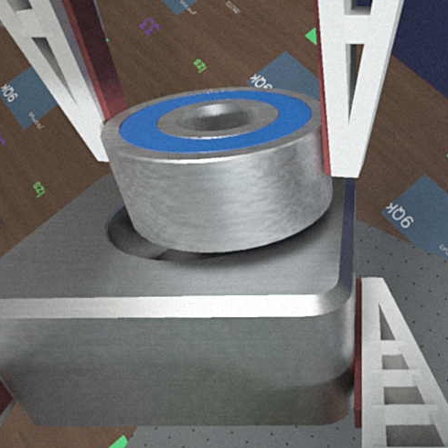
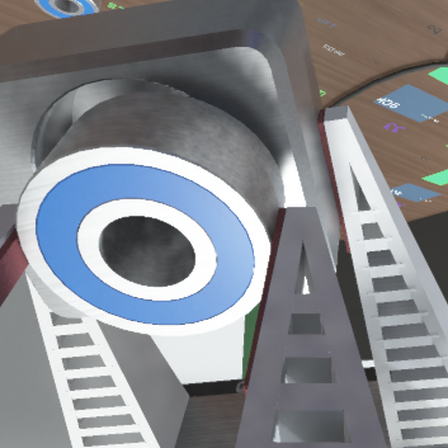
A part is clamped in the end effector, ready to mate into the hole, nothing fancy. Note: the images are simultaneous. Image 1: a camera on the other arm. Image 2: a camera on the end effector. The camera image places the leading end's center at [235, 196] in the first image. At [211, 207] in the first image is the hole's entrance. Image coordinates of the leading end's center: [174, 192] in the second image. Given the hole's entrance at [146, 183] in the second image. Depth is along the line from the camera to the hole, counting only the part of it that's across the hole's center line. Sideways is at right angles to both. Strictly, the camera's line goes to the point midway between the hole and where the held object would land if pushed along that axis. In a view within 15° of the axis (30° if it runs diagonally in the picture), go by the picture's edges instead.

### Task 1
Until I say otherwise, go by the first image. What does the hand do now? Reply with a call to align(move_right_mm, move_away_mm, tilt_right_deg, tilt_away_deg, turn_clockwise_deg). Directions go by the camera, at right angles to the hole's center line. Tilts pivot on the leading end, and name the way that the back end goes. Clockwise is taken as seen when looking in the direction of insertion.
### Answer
align(-5.0, 2.7, 1, 3, 0)
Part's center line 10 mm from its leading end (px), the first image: [225, 147]
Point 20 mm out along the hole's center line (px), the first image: [187, 104]
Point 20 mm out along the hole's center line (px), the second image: [103, 255]
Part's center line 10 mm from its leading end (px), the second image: [158, 229]
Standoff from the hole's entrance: 2.8 mm
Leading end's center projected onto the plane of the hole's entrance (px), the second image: [178, 183]
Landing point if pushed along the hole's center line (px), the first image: [237, 209]
